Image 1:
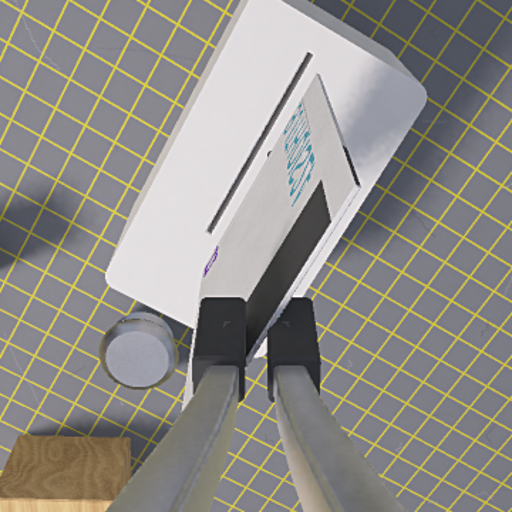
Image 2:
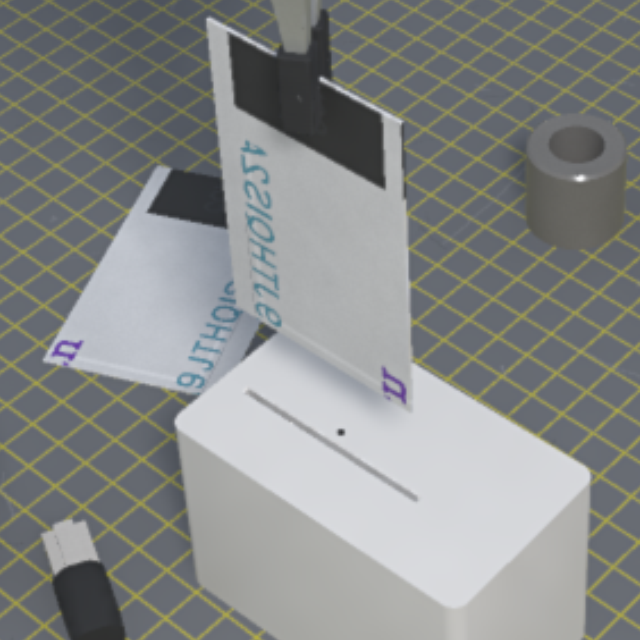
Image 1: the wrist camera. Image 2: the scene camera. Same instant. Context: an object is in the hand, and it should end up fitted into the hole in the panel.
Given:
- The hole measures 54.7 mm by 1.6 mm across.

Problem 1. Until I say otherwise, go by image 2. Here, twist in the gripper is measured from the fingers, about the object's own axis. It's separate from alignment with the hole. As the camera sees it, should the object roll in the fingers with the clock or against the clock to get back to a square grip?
against the clock
